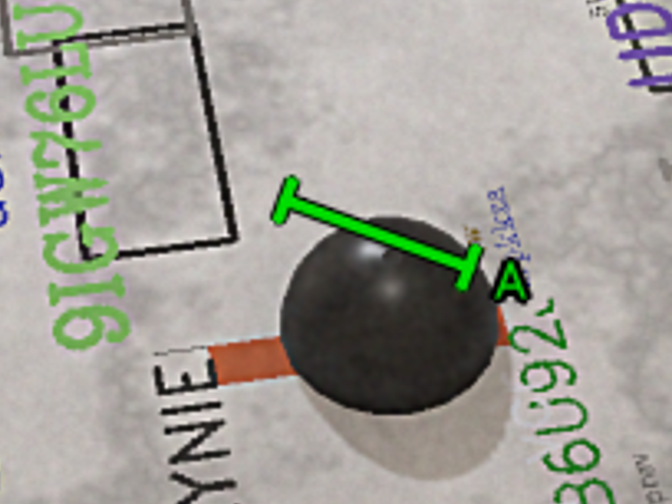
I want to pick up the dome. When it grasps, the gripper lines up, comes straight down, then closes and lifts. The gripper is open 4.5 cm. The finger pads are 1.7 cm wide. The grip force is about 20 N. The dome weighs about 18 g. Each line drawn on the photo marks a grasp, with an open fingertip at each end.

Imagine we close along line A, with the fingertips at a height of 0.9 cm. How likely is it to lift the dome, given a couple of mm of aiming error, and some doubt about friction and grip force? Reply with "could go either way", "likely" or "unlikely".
unlikely
